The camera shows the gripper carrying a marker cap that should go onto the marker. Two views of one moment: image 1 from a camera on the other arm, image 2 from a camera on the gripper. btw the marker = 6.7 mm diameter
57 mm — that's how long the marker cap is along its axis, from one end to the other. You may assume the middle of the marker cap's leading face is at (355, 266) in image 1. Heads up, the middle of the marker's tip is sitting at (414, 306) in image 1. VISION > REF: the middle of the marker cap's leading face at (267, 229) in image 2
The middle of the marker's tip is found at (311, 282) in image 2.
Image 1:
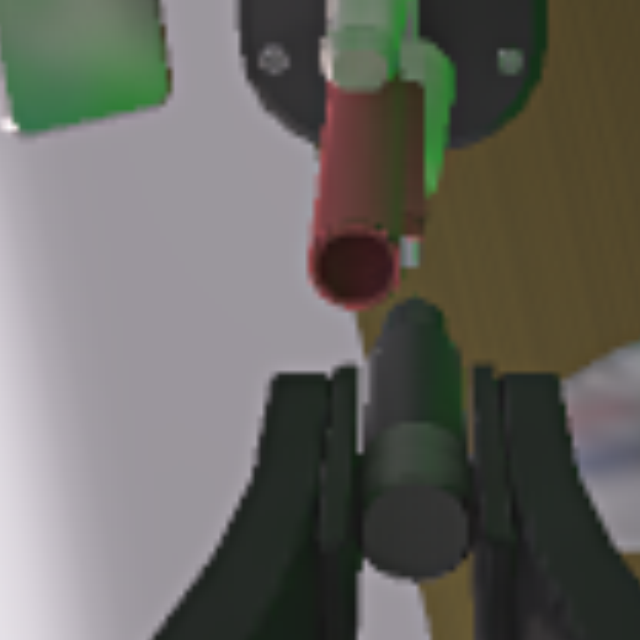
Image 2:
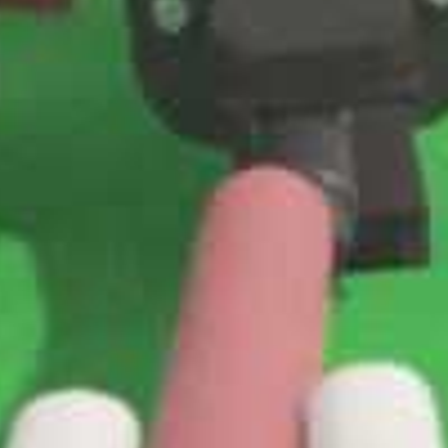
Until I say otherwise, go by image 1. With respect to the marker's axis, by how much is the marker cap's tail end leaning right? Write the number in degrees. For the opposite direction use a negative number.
0

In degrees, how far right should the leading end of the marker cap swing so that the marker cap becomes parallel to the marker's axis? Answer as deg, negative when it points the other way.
0
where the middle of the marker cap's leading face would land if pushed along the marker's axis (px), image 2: (267, 214)

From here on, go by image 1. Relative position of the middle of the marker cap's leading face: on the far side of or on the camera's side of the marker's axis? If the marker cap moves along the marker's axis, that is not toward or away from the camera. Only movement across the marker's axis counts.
camera's side
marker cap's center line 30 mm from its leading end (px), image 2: (241, 396)
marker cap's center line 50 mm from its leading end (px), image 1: (366, 99)
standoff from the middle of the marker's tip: 3 mm
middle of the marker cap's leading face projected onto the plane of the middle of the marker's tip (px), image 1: (354, 278)

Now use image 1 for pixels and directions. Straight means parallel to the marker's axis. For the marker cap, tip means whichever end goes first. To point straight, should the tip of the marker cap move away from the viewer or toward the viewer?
toward

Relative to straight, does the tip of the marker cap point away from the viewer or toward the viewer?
away

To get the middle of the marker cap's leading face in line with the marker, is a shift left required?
no
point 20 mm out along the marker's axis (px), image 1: (414, 235)
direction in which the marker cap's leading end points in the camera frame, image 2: [0.05, -0.45, 0.89]
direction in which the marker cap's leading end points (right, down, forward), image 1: [0.00, 0.32, -0.95]

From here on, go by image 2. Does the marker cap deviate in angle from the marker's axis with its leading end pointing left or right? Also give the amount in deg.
right, 4°

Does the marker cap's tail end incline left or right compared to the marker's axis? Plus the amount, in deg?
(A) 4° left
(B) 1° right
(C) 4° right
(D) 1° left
A
